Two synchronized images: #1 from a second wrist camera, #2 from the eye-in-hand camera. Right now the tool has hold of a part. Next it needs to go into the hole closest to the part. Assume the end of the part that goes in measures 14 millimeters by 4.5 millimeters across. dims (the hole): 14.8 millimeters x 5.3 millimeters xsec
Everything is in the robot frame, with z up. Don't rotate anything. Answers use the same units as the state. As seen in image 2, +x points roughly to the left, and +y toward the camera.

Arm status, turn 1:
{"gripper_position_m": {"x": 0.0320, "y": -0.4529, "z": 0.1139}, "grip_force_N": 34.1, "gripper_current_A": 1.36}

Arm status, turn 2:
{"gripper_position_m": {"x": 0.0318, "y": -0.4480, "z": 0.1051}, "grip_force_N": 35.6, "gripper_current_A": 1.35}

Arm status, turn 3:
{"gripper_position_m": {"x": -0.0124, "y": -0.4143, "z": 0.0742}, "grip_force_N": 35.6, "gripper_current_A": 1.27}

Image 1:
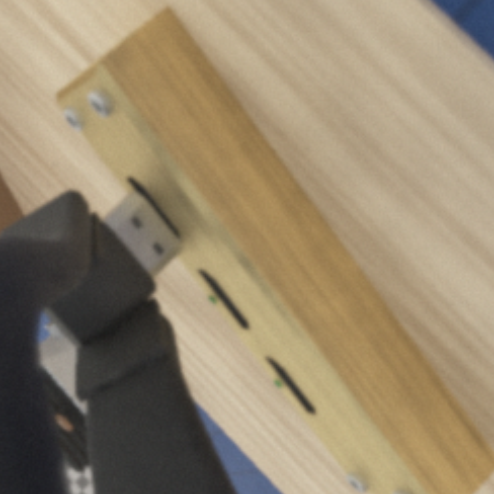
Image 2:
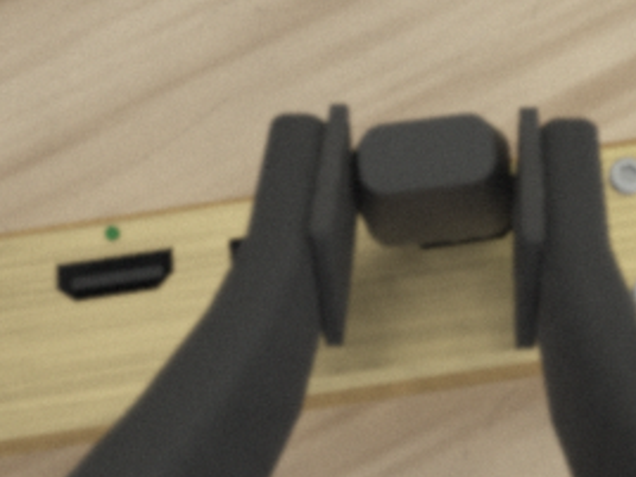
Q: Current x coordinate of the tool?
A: -0.0124 m
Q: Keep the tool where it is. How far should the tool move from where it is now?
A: {"x": 0.0000, "y": 0.0000, "z": 0.0000}
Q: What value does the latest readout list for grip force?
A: 35.6 N
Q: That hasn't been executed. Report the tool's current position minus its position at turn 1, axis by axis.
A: {"x": -0.0444, "y": 0.0386, "z": -0.0397}
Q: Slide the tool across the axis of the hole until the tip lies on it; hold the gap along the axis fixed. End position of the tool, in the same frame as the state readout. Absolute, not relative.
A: {"x": -0.0145, "y": -0.4142, "z": 0.0742}
